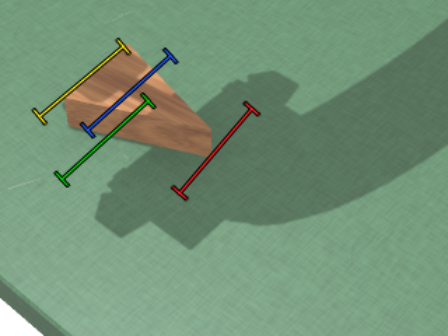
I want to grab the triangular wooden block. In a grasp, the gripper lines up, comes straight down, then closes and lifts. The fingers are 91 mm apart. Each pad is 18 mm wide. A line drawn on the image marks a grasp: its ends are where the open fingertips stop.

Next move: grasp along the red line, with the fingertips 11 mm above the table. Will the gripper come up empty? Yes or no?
No
